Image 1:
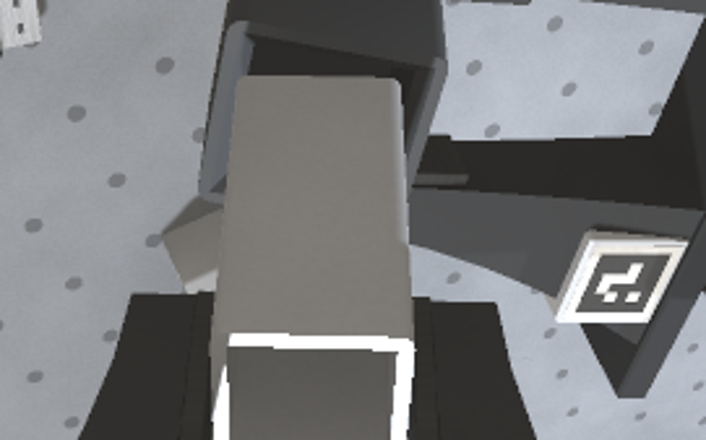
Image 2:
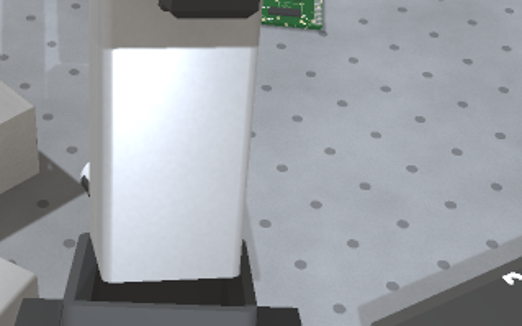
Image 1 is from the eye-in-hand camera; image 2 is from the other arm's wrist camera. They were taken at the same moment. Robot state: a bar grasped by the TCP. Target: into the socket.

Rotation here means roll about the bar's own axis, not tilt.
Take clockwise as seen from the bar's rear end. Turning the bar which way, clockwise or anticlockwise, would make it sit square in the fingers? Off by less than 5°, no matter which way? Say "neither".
neither

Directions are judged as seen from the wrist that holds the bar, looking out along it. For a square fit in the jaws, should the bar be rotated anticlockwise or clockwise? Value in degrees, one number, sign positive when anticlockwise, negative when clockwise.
0.0

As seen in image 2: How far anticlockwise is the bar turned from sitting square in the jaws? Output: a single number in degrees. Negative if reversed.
0.0
